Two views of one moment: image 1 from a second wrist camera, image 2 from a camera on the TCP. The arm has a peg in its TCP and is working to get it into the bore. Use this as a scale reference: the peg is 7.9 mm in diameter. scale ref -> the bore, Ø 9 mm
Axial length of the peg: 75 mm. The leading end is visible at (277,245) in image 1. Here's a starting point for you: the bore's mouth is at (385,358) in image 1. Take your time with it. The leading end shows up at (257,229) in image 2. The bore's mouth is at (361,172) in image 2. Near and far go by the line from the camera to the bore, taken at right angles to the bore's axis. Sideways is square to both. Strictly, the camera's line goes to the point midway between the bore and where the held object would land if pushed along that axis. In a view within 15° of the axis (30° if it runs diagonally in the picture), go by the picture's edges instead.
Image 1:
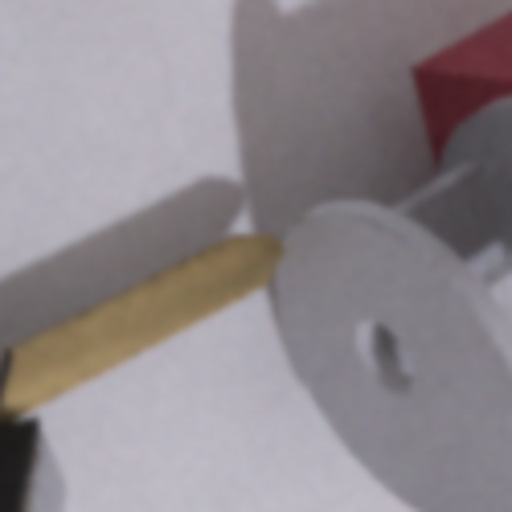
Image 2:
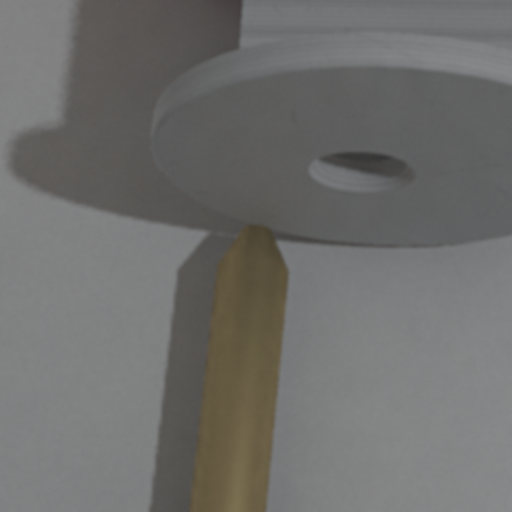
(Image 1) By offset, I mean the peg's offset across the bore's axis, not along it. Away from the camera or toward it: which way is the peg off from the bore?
away
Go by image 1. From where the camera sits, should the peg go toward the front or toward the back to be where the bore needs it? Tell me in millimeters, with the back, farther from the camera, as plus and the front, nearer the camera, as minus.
-7.5 mm
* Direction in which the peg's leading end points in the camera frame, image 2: [0.03, -0.94, 0.35]
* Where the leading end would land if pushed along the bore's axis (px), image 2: (257,227)
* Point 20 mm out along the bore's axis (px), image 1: (260,442)
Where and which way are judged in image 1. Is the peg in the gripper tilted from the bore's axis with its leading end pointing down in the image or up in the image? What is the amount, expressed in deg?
2° down
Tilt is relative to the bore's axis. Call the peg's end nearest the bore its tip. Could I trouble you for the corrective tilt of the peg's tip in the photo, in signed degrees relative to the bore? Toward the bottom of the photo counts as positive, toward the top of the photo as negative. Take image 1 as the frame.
-2°
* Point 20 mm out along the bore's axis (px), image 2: (353,363)
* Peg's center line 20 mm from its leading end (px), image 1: (149,312)
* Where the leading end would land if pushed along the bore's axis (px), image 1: (278,244)
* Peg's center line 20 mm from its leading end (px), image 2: (238,406)
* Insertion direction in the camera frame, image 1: [0.77, -0.36, 0.53]
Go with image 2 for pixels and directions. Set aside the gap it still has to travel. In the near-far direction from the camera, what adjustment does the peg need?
Move it nearer the camera.
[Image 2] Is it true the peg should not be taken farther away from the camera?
Yes
